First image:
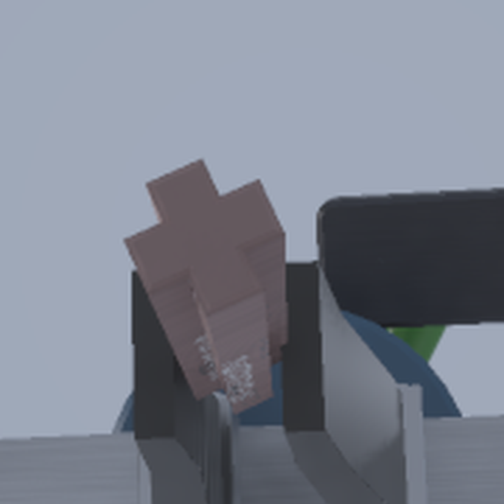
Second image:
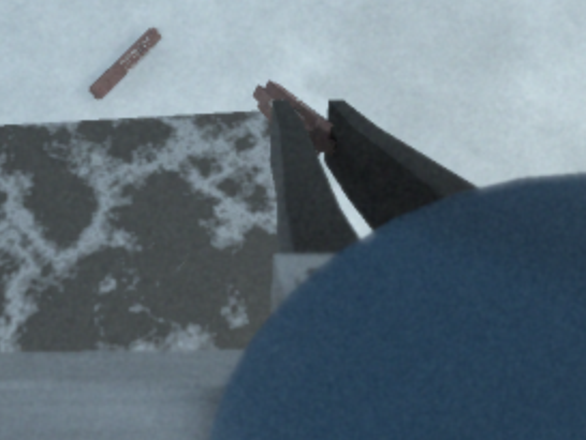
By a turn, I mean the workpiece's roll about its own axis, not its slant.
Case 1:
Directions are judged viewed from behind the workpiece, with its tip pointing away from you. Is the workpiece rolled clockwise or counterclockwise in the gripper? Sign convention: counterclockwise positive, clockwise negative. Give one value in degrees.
-22
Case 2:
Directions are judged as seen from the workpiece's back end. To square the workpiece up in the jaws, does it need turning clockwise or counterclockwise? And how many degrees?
counterclockwise, 22°
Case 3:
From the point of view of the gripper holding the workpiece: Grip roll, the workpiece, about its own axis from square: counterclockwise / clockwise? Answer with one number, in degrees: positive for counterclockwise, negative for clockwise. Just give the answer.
-22
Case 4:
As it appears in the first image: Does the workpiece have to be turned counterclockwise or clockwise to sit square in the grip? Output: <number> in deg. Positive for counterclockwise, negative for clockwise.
-22
